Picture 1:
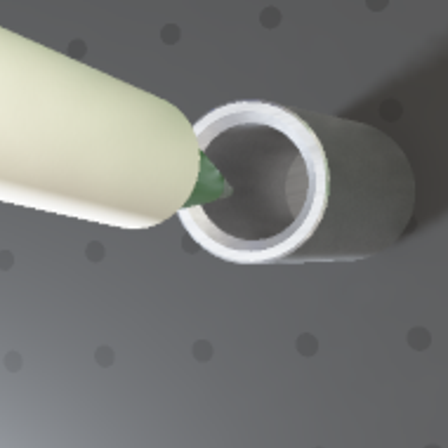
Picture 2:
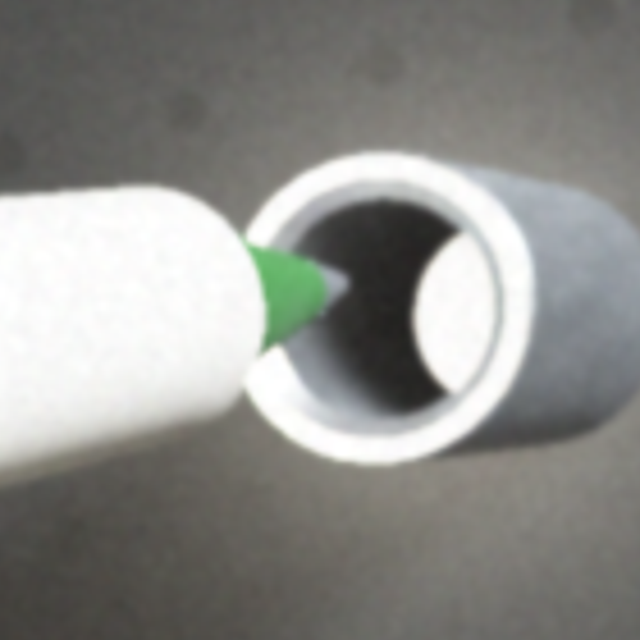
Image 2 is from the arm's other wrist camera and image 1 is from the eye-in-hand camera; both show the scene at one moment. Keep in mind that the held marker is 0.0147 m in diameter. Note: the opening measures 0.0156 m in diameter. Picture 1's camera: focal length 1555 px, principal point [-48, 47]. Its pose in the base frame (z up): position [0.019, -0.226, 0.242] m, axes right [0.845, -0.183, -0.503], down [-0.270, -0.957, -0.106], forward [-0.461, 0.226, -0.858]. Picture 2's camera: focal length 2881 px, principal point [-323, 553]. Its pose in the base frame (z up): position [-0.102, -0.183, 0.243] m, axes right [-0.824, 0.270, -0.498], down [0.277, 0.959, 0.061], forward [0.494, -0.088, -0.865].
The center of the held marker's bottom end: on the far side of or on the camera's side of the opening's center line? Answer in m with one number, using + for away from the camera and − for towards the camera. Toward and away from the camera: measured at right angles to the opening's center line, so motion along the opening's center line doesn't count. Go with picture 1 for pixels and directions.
-0.0002
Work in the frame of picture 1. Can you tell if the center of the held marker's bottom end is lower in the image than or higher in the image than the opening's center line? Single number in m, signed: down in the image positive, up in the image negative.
0.0015
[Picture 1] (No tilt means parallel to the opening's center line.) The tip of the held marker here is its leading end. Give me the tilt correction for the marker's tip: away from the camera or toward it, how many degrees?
Toward the camera, 2.5°
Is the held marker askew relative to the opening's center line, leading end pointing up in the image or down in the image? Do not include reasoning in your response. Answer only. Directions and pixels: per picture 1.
down
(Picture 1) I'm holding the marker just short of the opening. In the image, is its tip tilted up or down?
Down
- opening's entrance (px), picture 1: [247, 181]
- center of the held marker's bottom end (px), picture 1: [227, 191]
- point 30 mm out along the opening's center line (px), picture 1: [158, 172]
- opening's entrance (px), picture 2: [374, 309]
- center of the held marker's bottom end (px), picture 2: [337, 284]
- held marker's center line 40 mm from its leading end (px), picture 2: [90, 326]
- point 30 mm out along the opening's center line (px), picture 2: [230, 302]
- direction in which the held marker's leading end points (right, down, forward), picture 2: [0.53, -0.14, 0.84]
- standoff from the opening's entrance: 0.0078 m
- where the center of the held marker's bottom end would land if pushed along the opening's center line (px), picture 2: [371, 286]
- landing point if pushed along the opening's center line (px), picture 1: [248, 192]
